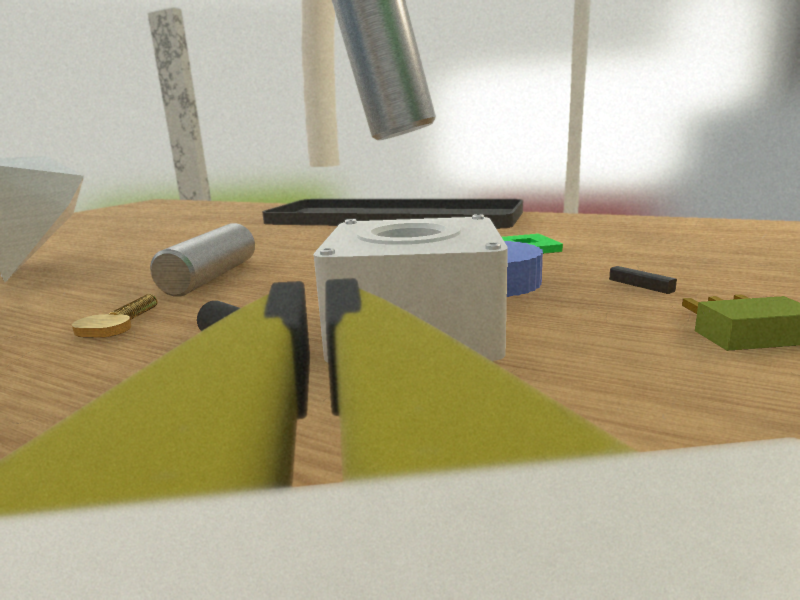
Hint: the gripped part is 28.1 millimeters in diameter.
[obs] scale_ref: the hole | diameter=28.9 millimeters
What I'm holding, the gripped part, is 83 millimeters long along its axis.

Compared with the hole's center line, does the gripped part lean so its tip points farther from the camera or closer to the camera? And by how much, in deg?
Closer, 4.3°
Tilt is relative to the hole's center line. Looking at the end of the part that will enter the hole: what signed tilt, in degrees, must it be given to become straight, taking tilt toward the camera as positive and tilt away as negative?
-4.3°
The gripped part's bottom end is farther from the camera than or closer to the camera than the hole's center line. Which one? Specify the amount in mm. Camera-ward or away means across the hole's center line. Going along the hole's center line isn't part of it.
Hard to tell from this view: probably between 0.0 mm and 10.0 mm farther. A closer look or another angle would help.
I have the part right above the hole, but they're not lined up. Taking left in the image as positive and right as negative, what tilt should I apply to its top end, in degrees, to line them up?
-13.8°
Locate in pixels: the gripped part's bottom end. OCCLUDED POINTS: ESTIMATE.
(405, 132)
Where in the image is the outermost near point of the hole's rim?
(408, 236)
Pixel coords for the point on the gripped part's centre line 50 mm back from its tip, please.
(369, 5)
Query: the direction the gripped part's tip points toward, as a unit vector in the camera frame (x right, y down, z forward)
[0.28, 0.93, 0.23]
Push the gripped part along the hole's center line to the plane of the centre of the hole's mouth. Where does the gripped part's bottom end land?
(409, 227)
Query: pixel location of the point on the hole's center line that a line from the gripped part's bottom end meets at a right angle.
(404, 132)
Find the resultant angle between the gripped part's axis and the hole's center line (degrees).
14.5°
